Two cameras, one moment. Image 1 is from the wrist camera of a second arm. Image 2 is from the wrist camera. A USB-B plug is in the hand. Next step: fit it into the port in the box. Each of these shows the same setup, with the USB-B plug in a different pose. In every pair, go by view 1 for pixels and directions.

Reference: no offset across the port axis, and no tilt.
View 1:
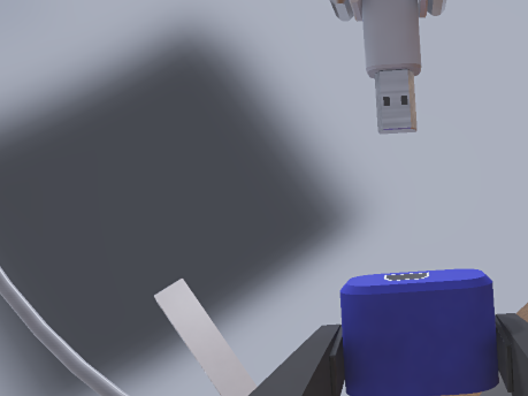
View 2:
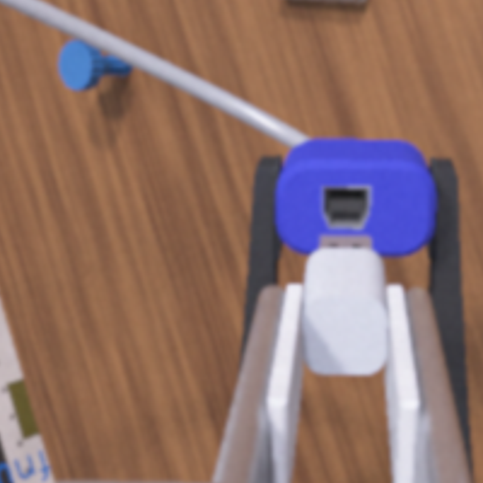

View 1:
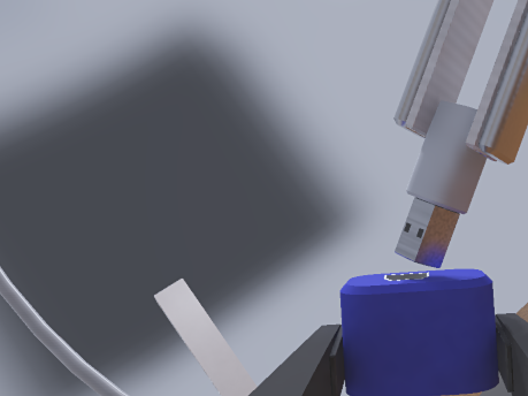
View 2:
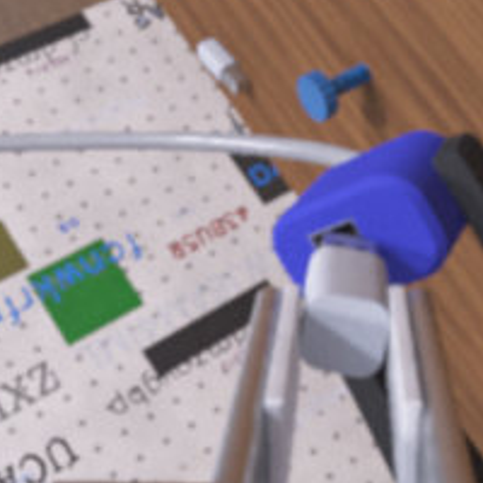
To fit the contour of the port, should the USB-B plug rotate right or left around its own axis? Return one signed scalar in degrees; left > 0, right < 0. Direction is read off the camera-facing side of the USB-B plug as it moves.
-40
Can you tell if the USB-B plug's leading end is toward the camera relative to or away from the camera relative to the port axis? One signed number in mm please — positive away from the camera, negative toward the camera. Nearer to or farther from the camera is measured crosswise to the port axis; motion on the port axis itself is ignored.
-1
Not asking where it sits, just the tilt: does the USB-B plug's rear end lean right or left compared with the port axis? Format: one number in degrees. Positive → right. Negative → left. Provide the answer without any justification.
24
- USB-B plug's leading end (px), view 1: [415, 259]
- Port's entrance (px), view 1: [406, 276]
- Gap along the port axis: 3 mm

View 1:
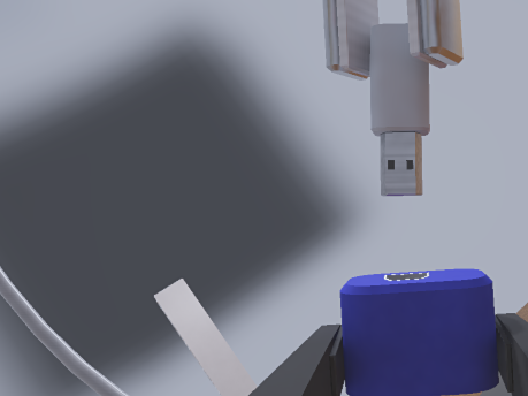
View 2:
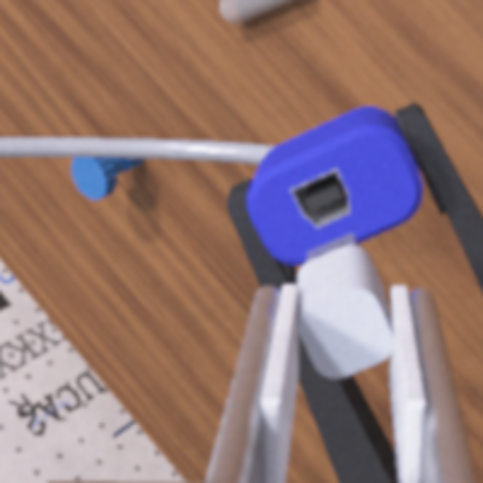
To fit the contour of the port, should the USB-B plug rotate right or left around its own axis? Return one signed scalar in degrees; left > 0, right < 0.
-2
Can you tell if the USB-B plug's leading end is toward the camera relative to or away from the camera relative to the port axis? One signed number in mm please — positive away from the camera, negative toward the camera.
-6
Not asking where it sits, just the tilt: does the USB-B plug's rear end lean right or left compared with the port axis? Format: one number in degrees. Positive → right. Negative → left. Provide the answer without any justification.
3
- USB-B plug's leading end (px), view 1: [401, 195]
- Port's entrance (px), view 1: [406, 276]
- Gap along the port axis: 16 mm

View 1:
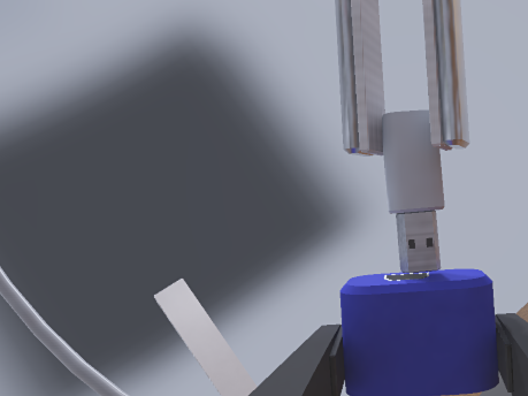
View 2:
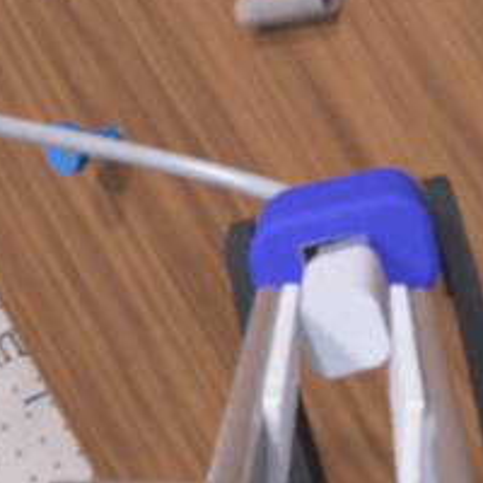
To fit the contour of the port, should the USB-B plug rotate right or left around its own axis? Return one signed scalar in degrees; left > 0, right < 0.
5
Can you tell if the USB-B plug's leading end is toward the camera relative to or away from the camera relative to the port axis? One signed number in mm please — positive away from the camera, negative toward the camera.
0
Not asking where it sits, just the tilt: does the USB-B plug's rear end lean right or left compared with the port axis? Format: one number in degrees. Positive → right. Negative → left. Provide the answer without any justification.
-1
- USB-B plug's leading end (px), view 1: [421, 270]
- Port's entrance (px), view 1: [406, 276]
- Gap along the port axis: 1 mm

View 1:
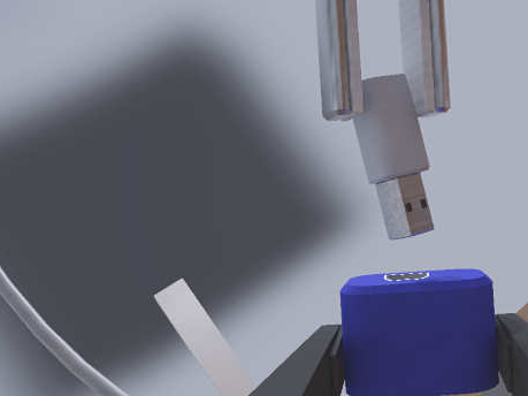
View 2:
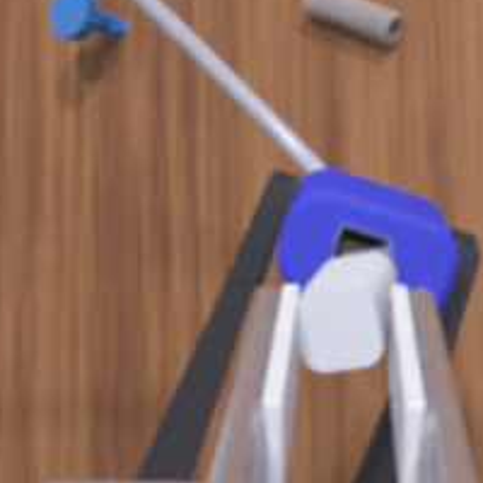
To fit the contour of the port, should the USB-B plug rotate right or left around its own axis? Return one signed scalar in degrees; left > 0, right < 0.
31
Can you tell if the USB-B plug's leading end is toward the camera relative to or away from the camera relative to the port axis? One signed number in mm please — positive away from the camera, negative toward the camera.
0
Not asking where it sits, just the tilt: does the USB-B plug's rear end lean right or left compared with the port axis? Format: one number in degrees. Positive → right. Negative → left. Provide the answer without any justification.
-11
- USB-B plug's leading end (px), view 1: [414, 234]
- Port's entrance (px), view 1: [406, 276]
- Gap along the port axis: 8 mm
